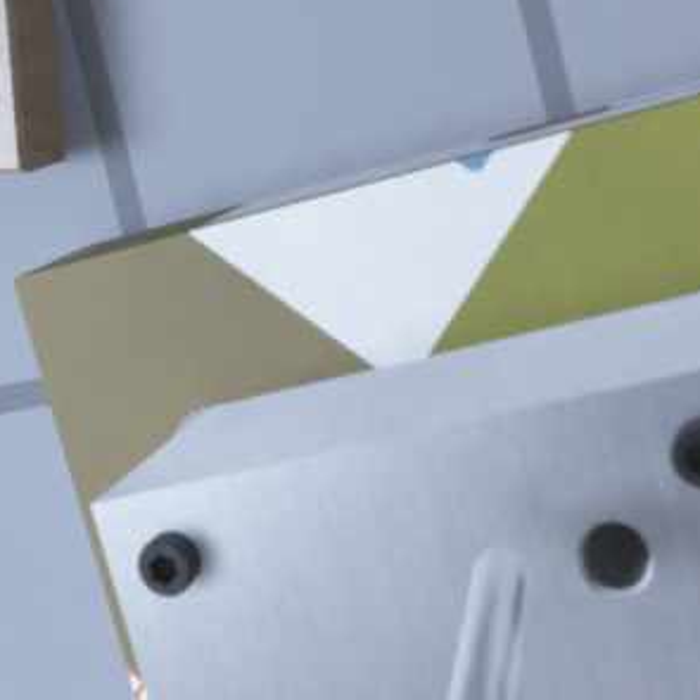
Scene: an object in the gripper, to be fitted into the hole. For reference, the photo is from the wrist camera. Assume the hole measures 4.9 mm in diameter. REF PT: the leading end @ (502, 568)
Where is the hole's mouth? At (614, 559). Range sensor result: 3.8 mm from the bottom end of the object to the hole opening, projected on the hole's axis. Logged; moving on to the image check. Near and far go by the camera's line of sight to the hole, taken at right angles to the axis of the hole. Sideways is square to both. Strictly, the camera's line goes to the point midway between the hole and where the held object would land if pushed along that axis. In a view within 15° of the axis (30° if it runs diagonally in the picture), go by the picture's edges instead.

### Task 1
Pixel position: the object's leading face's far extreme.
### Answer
(492, 592)

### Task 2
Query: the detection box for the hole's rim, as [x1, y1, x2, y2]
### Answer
[581, 525, 648, 593]

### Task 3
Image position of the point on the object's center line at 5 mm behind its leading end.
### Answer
(494, 618)

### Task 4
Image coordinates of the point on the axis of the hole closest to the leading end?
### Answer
(605, 590)

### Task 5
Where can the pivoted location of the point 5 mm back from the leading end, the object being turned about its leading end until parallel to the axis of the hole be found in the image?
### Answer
(481, 611)

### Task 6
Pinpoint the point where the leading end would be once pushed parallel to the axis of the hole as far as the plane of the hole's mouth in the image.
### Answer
(516, 539)

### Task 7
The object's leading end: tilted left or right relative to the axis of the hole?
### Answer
left

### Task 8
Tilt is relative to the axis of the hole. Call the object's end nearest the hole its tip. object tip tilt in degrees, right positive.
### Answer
-10.8

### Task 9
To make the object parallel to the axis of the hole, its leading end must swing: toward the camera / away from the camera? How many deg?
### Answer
1.5° away

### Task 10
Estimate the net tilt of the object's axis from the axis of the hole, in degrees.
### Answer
10.9
